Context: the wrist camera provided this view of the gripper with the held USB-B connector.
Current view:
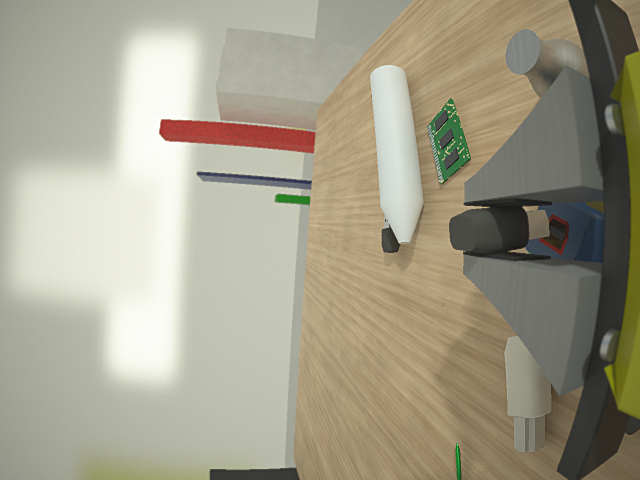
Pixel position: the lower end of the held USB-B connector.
(539, 222)
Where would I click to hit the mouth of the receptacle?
(555, 233)
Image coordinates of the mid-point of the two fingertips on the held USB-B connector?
(482, 228)
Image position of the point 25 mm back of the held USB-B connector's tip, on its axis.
(474, 231)
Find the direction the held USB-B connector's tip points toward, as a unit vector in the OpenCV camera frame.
[0.98, -0.11, 0.19]
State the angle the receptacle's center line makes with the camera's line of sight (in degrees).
36 degrees
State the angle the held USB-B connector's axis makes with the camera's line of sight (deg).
42 degrees
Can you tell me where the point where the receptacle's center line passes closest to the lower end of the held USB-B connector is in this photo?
(536, 230)
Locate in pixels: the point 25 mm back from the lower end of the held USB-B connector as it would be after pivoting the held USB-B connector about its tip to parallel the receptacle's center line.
(477, 213)
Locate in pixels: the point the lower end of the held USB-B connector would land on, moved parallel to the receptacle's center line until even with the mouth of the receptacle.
(558, 225)
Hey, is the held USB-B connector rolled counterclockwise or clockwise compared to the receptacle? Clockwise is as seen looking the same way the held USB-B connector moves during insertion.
counterclockwise
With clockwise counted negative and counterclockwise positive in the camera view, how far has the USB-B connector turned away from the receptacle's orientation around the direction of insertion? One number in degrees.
+22°
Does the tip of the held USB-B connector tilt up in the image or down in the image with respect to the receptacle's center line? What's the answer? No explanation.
up
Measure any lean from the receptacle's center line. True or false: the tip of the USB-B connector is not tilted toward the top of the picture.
False
